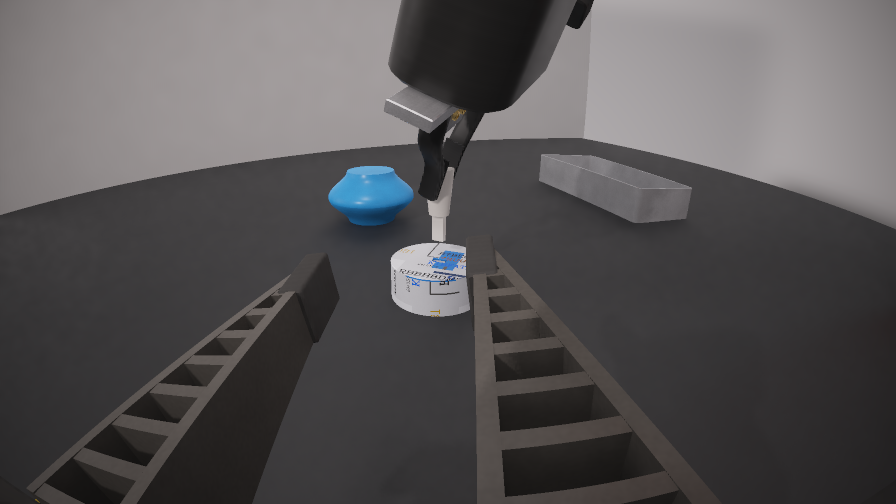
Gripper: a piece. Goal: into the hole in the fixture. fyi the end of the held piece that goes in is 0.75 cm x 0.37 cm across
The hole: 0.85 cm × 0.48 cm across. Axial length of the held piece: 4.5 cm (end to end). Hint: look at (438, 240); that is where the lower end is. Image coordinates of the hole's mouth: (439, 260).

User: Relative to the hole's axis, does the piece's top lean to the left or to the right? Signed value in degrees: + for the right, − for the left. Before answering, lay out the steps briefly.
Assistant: Lower end at (438, 240)
20 mm back along its center line: (439, 208)
If it were straight, that would be at (439, 208)
The difference has a component of 0.7 px to the left
At about 1.66 px/mm, that's 0.7 / 1.66 = 0.4 mm
Its top leans asin(0.4 / 20) = 1° that way, so its lower end points to the right
So: -1
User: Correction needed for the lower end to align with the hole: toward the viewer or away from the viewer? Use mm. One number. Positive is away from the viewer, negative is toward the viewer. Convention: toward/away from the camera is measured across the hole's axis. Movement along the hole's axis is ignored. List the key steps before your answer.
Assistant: Lower end at (438, 240), hole at (439, 260)
Gap along the axis ≈ 11.9 mm
Pushed straight in, it lands at (438, 257)
Its miss has a component of 2.5 px away from the viewer
Scale that way ≈ 0.64 px/mm
Offset = 2.5 / 0.64 = 3.9 mm
So: -3.9
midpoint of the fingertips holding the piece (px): (435, 187)
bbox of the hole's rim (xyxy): [431, 257, 446, 262]
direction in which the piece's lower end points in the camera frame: [-0.01, 0.93, 0.38]
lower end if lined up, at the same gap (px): (439, 242)
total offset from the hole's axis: 3.9 mm
